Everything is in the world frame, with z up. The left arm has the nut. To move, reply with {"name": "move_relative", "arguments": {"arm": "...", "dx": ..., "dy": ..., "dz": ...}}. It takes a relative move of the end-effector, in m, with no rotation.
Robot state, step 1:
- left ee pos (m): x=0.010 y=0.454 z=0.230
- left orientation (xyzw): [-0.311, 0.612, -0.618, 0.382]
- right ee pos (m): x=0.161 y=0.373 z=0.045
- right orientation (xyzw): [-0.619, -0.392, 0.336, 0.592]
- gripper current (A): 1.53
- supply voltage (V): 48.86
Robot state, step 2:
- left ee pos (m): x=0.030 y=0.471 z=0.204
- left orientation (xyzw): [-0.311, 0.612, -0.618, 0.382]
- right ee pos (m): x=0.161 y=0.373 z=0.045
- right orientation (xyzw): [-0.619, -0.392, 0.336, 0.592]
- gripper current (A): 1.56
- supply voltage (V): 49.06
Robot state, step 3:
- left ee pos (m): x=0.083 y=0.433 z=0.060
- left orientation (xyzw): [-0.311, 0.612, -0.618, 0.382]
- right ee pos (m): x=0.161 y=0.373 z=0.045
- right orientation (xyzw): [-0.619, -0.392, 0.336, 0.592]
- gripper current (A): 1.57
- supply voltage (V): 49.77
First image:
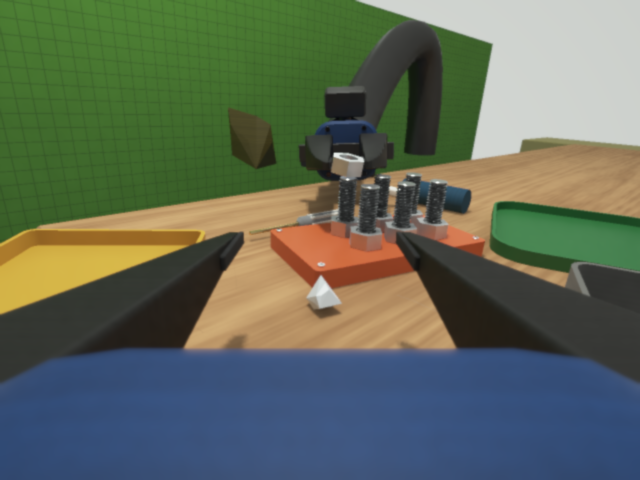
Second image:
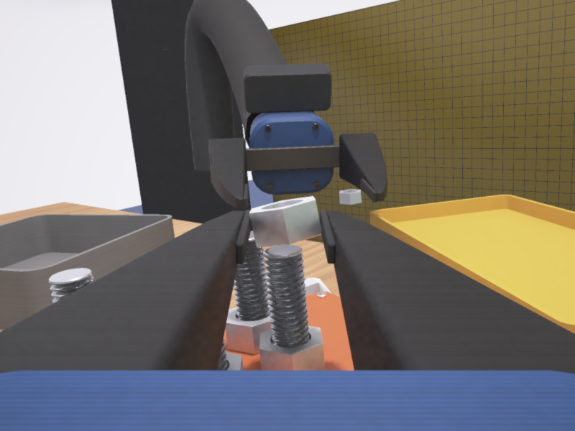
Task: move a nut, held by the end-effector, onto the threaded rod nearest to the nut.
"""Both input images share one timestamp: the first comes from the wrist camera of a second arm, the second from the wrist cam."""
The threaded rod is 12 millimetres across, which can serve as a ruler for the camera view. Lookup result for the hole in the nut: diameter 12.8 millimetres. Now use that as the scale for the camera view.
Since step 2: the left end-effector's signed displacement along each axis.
x=0.053 y=-0.038 z=-0.144

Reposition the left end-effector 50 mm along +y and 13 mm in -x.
{"name": "move_relative", "arguments": {"arm": "left", "dx": -0.013, "dy": 0.050, "dz": 0.000}}
